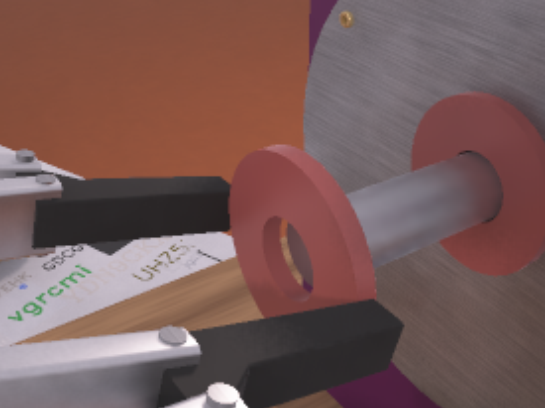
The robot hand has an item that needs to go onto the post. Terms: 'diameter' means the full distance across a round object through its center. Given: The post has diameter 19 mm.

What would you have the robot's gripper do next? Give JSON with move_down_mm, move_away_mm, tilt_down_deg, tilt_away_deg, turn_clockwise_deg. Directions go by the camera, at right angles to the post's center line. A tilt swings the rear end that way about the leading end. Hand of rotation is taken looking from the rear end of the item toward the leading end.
{"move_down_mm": 0.0, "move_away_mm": 0.0, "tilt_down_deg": 0, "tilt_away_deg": 0, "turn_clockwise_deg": 0}
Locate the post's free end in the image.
(310, 250)
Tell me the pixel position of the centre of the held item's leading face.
(305, 252)
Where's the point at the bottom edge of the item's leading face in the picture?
(343, 355)
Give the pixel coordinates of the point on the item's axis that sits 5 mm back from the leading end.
(286, 259)
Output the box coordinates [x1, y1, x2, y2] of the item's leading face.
[246, 144, 377, 356]
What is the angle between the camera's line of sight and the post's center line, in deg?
60
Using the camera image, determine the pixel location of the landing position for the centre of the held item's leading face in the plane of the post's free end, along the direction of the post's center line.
(310, 250)
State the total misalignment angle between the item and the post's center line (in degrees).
0
